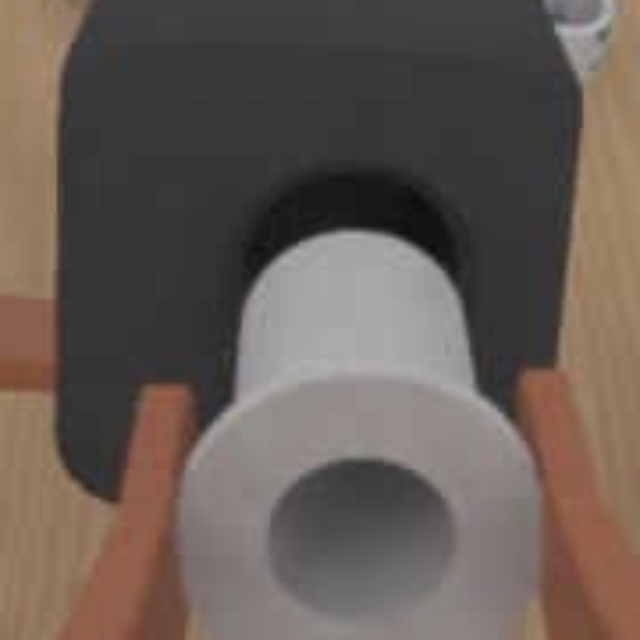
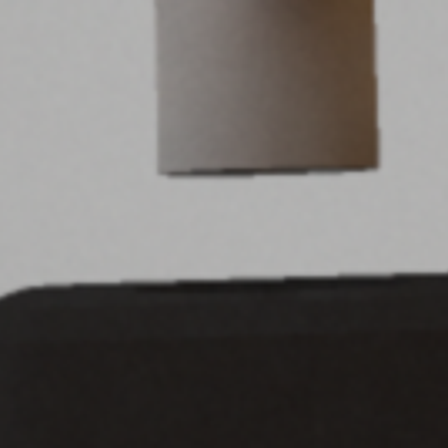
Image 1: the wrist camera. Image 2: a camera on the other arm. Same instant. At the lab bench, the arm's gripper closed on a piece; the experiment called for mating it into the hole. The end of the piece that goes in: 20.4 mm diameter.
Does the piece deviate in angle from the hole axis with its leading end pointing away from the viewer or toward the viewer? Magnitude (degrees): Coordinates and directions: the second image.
0 degrees

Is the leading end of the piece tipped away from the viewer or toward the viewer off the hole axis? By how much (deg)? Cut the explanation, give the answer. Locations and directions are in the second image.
0 degrees

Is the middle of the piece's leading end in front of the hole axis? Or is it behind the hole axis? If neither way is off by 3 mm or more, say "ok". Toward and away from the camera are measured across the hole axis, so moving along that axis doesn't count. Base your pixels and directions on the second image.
ok
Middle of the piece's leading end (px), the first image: (353, 332)
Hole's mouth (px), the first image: (351, 280)
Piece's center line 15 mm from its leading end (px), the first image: (356, 427)
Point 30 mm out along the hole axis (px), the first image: (358, 463)
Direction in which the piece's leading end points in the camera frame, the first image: [-0.02, -0.26, 0.96]
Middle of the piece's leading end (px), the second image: (269, 171)
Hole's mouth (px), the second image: (274, 284)
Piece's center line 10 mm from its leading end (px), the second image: (266, 63)
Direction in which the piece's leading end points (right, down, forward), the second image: [0.03, 1.00, -0.08]
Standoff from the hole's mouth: 10 mm
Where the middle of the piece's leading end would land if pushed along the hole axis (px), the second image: (272, 285)
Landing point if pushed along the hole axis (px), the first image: (350, 278)
